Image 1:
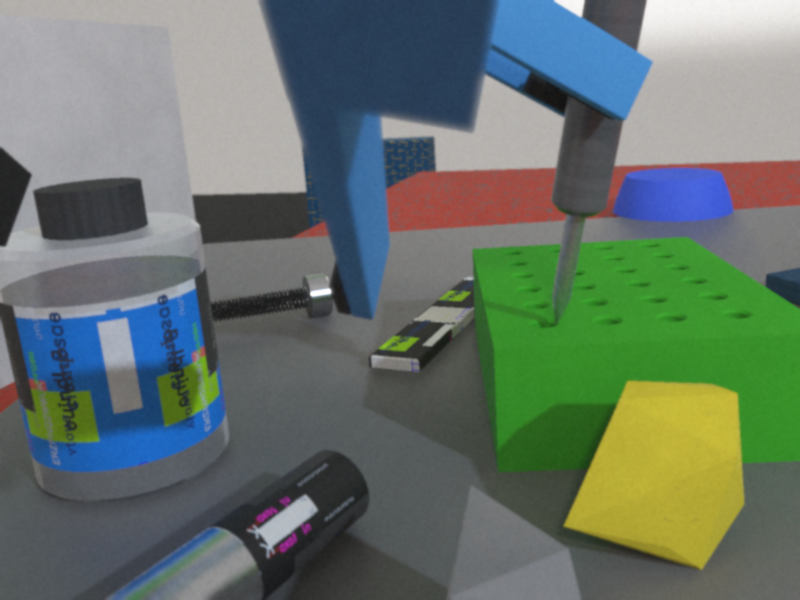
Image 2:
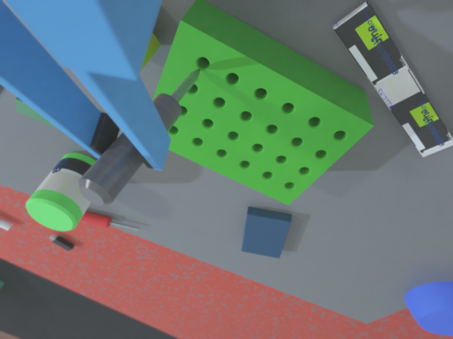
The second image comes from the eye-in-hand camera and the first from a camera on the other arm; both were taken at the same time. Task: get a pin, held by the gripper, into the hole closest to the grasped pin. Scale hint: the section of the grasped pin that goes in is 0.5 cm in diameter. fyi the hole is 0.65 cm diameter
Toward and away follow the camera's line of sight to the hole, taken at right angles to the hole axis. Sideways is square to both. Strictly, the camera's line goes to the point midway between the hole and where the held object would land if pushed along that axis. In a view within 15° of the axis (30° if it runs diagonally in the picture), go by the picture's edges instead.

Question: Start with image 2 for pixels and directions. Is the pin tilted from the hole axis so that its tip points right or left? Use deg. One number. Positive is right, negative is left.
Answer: 8.6
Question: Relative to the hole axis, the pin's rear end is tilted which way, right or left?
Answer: Left
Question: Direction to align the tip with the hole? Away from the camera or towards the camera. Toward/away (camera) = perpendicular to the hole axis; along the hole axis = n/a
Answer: Towards
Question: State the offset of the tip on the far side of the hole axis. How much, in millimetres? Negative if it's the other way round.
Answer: 3
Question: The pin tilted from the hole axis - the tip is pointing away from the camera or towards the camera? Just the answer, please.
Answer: Towards
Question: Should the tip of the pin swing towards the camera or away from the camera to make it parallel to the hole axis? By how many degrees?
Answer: Away, 8.8 deg
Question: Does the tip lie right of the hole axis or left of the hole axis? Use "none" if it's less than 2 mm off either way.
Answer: none
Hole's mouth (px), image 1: (543, 323)
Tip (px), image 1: (556, 322)
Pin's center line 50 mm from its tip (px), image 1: (590, 139)
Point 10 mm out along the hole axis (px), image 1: (543, 287)
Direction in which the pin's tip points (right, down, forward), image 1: [-0.07, 0.90, 0.43]
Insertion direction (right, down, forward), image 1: [0.07, 0.96, 0.27]
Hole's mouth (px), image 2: (203, 63)
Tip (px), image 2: (200, 68)
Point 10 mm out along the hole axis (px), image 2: (198, 73)
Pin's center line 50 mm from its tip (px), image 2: (149, 128)
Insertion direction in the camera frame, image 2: [0.18, -0.69, 0.70]
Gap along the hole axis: 0 mm
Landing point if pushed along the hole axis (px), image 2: (200, 68)
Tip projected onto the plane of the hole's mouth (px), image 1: (556, 323)
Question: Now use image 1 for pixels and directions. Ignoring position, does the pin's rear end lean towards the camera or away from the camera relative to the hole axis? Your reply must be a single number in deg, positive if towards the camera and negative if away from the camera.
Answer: 7.8
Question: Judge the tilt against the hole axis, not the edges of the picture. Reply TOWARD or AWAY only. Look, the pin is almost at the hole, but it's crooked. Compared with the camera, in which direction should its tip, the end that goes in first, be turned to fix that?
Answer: TOWARD
